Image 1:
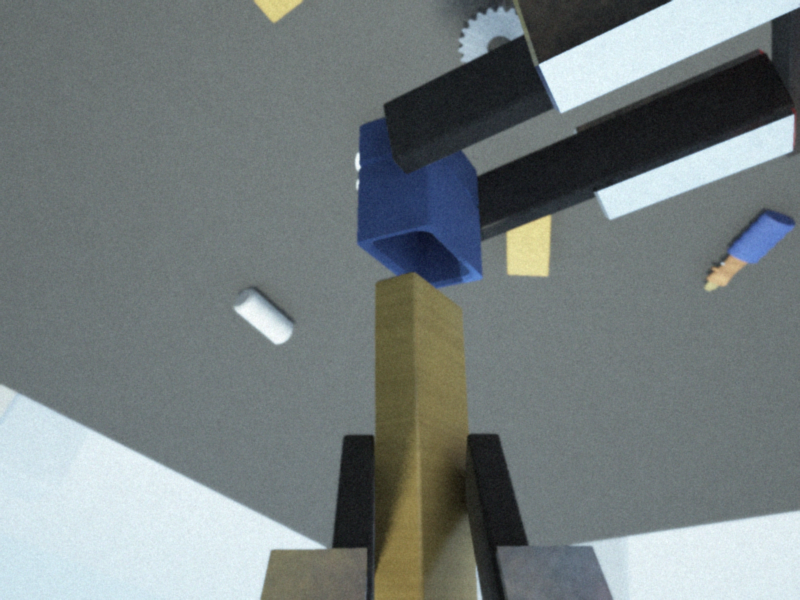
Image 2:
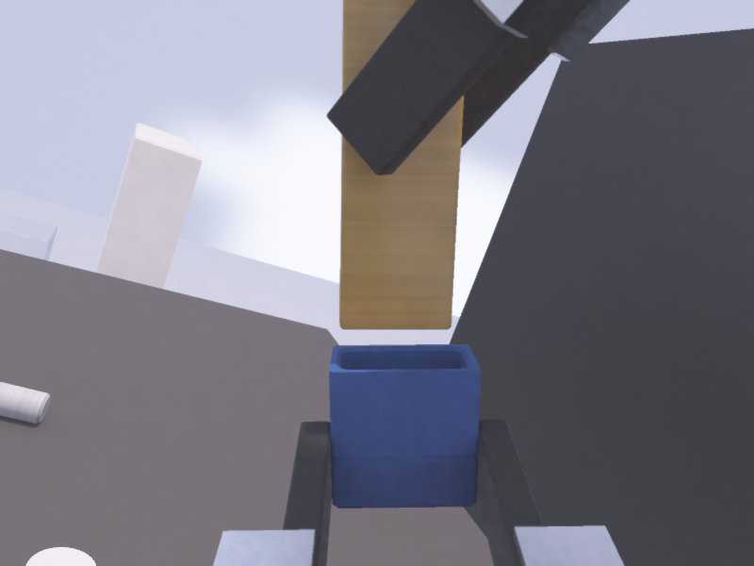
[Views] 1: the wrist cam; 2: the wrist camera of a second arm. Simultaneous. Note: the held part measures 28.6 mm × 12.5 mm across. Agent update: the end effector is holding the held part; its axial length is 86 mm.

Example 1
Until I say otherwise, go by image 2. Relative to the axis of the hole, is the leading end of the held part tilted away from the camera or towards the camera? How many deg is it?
1° away
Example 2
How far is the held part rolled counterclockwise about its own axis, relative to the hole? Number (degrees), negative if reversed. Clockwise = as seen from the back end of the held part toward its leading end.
4
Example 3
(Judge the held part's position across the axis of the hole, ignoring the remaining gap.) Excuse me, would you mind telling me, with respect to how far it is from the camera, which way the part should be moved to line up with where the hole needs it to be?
Nearer the camera
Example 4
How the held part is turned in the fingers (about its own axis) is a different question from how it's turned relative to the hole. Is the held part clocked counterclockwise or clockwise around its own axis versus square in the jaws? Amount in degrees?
32° counterclockwise
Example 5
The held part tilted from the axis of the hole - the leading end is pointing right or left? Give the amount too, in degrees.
2° left
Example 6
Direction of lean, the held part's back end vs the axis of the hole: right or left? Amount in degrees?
2° right
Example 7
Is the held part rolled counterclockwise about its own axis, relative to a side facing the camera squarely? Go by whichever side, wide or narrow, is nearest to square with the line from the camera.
yes
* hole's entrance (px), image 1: [423, 261]
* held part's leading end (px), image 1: [420, 295]
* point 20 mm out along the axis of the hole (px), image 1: [424, 330]
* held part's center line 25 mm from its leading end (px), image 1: [422, 382]
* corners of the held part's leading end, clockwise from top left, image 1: [376, 281], [413, 271], [460, 307], [426, 315]
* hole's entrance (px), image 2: [402, 357]
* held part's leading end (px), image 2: [393, 323]
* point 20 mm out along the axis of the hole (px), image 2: [403, 282]
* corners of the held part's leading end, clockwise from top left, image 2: [341, 317], [441, 317], [449, 329], [342, 329]
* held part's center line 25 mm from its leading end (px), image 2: [396, 228]
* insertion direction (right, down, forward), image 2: [0.01, 0.98, 0.21]
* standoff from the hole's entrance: 8.6 mm
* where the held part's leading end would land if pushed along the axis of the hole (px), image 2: [394, 354]
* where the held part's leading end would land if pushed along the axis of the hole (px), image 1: [419, 266]
